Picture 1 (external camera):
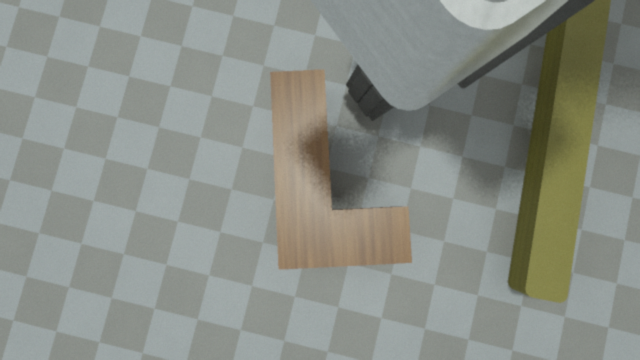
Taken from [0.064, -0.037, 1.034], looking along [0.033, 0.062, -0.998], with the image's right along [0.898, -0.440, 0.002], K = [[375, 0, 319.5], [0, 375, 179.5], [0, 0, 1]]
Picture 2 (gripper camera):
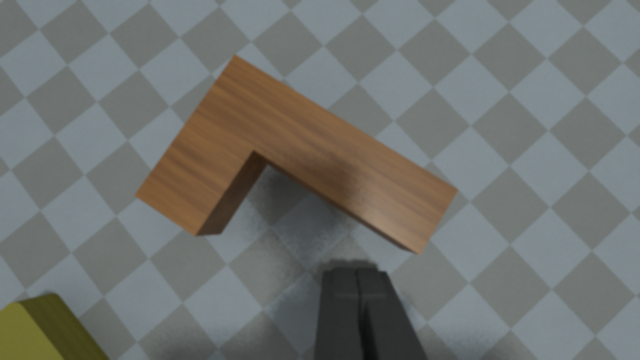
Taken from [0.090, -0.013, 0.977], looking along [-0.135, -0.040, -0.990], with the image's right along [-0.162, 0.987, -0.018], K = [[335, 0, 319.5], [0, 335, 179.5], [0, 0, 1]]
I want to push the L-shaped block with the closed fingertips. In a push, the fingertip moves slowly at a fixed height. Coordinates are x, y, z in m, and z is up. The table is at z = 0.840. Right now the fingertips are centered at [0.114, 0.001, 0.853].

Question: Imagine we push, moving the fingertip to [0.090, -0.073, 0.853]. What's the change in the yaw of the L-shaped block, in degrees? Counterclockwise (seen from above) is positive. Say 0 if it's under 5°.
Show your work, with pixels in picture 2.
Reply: The push goes from [354, 301] to [167, 200].
In picture 2, it goes mostly left.
The center of mass is at [291, 163].
The push's line passes below the center of mass.
Pushing left, below the center of mass, turns it clockwise.
Answer: -33

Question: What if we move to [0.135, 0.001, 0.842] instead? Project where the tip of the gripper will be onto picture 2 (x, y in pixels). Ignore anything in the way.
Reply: [343, 352]
